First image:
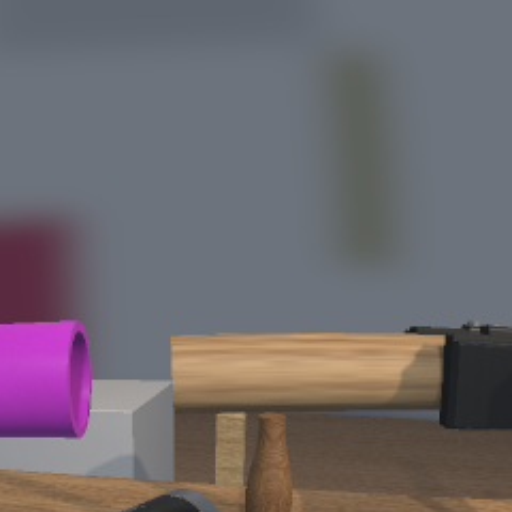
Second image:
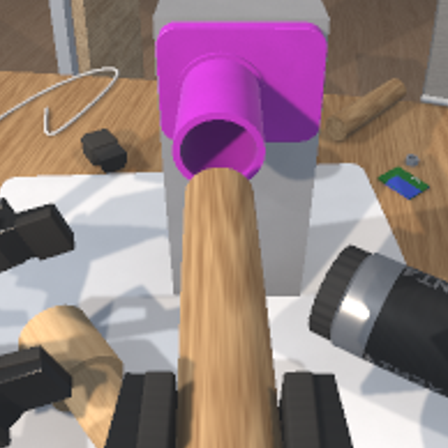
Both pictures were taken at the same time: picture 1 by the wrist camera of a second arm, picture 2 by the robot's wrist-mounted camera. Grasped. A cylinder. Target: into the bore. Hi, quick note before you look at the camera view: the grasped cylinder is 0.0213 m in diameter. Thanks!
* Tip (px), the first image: (172, 374)
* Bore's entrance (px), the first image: (80, 379)
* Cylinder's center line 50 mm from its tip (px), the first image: (351, 372)
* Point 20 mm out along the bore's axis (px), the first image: (153, 378)
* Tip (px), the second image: (219, 195)
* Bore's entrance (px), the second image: (218, 152)
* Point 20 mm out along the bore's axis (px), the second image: (217, 187)
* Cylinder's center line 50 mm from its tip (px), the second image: (224, 319)
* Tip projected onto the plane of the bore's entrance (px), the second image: (220, 150)
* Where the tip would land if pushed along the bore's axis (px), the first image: (80, 375)
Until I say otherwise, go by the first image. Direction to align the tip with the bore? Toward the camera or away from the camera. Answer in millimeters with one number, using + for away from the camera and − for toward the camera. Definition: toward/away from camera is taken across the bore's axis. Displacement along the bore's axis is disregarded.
0
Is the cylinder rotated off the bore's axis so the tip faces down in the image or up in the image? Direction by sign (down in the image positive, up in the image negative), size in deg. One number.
1
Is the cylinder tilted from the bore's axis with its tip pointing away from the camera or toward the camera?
Toward
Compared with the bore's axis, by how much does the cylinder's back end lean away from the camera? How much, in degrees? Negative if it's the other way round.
2
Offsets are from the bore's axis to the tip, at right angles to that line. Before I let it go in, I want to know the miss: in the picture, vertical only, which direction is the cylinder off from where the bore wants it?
Up
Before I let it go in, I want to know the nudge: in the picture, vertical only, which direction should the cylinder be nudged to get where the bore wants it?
Down
